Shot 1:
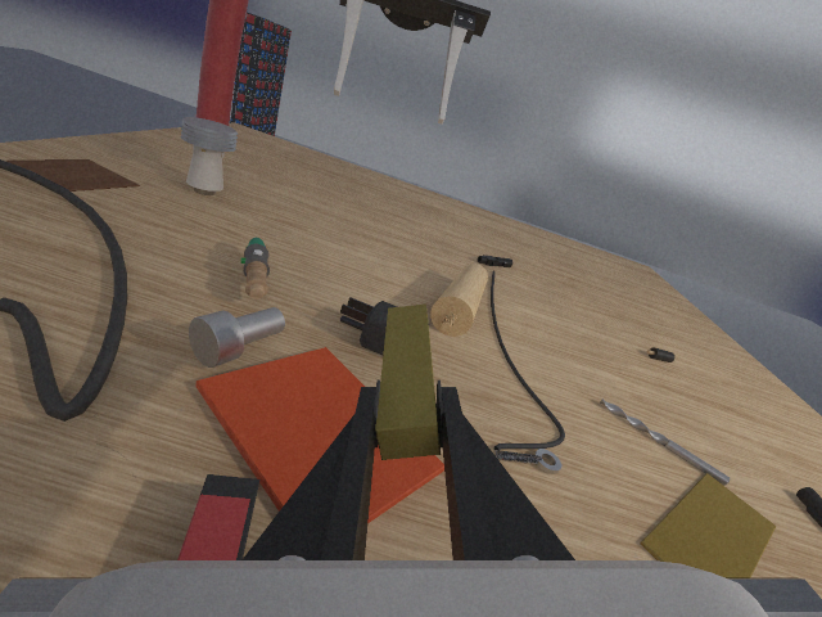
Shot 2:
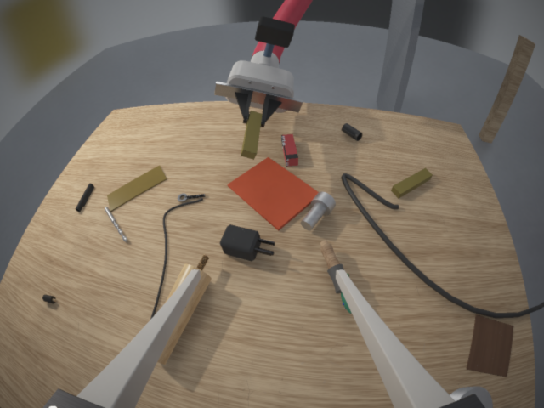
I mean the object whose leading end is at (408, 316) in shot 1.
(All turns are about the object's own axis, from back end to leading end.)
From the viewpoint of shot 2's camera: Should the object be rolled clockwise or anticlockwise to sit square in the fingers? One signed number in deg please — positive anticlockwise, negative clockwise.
7
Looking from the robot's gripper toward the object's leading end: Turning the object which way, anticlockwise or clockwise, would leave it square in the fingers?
clockwise
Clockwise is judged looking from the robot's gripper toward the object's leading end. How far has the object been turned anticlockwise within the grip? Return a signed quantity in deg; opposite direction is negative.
7
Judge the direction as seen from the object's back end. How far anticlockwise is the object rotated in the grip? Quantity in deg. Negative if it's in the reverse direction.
7
